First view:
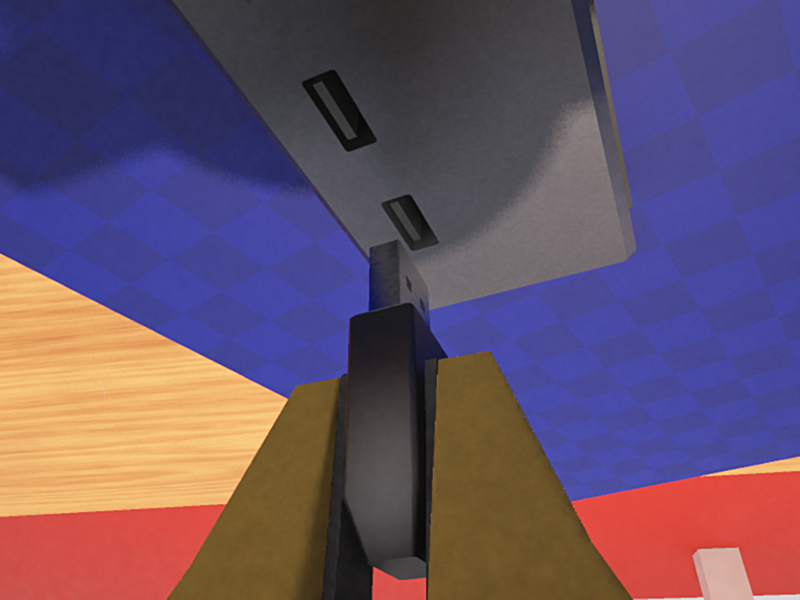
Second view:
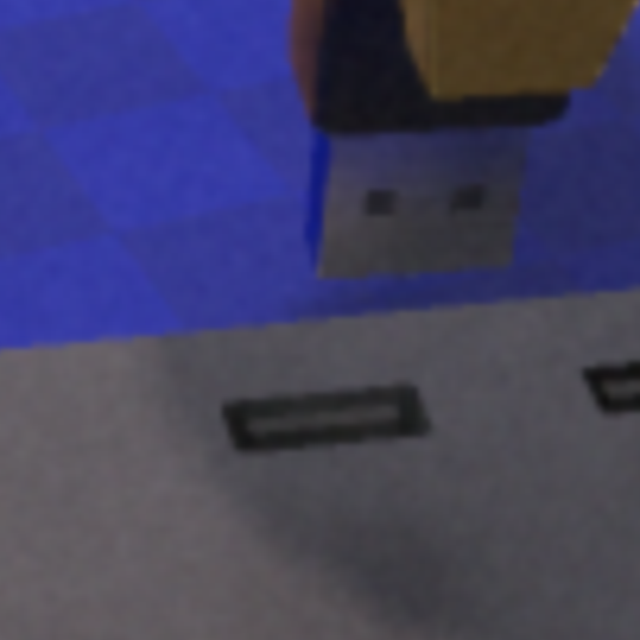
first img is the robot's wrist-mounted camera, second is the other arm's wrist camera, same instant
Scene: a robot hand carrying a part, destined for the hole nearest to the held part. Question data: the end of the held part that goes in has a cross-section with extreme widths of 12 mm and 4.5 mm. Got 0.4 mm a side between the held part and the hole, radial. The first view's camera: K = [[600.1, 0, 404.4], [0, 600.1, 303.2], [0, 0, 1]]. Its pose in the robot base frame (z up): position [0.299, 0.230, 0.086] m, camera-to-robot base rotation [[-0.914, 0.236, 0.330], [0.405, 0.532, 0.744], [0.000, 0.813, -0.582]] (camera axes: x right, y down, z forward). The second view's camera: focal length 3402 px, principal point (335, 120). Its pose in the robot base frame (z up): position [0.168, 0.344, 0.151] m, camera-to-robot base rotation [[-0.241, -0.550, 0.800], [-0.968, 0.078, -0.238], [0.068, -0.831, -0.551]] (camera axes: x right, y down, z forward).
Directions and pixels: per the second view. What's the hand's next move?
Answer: Twist the part 2° counterclockwise, as seen from its rear end. Move the part 4 mm left and 1 mm closer to the camera. Then guide it straight in.
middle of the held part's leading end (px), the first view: (400, 267)
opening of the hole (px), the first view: (411, 224)
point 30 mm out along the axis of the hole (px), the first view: (412, 390)
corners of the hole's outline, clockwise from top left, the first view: (379, 203), (410, 193), (440, 243), (411, 251)
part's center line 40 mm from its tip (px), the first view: (406, 558)
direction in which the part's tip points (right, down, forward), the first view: [-0.02, -0.81, 0.59]
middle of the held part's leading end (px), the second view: (407, 254)
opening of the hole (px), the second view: (327, 418)
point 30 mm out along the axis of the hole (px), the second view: (362, 8)
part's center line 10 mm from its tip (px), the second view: (422, 118)
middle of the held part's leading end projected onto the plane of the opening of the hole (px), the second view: (391, 411)
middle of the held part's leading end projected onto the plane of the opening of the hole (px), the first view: (400, 207)
